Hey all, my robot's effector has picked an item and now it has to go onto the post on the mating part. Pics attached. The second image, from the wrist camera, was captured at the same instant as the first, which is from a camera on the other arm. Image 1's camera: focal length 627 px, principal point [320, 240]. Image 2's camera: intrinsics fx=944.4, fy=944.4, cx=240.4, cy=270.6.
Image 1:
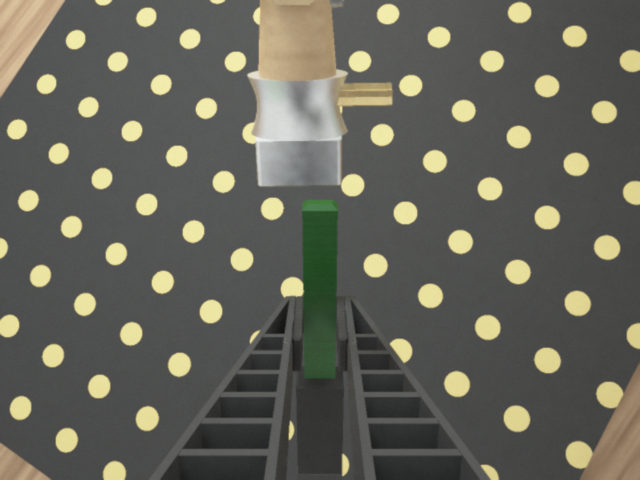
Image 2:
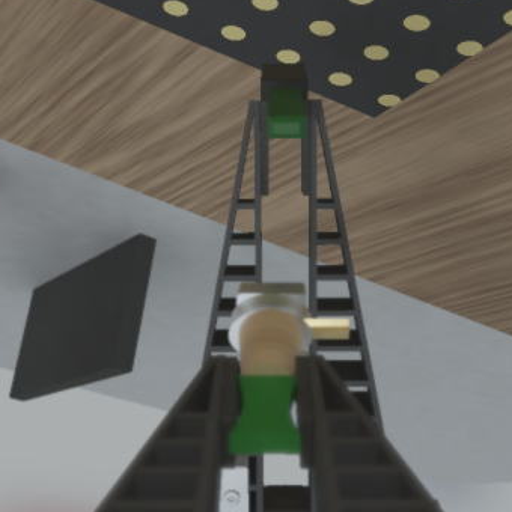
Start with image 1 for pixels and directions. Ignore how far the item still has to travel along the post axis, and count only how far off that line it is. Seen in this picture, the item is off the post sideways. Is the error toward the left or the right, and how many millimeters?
Toward the left, 4.1 mm
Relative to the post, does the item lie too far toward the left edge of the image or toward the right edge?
It lies too far toward the left edge.
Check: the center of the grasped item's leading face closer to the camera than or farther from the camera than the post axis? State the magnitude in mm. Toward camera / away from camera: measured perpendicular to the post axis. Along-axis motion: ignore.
Closer, 36.7 mm
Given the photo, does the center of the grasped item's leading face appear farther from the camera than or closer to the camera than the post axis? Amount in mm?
Closer, 36.7 mm
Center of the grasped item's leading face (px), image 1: [300, 175]
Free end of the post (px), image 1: [319, 201]
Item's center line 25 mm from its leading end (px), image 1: [296, 35]
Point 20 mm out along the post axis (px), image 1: [319, 124]
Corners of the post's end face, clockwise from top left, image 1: [307, 199], [332, 199], [332, 204], [307, 204]
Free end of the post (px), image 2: [286, 128]
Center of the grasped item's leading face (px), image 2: [272, 305]
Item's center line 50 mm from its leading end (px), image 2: [267, 399]
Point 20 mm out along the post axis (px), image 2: [287, 143]
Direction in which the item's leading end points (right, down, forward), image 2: [0.05, -0.29, 0.95]
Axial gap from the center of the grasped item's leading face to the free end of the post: 21.2 mm
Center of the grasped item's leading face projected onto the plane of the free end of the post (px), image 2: [272, 276]
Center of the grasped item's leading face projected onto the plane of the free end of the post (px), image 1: [302, 274]
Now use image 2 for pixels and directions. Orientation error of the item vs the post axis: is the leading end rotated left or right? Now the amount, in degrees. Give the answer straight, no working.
Right, 1°
